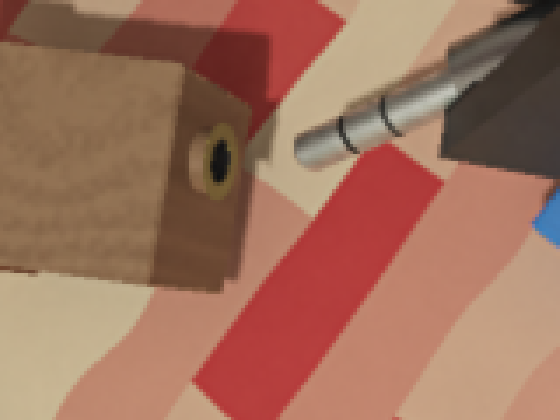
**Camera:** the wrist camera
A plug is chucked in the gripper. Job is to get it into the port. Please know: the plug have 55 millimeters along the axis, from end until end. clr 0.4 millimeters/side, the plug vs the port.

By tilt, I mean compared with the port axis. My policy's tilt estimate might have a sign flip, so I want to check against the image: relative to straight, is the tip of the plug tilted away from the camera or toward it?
The tip is tilted away from the camera.

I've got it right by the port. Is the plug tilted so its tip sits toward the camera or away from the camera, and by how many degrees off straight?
Tip away from the camera, 16°

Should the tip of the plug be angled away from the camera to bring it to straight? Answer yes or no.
no

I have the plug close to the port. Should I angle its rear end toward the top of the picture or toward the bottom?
Bottom

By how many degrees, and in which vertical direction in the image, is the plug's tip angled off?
26° down

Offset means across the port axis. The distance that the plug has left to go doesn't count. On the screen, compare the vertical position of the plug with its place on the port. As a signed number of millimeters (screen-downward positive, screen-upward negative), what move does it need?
+2.7 mm
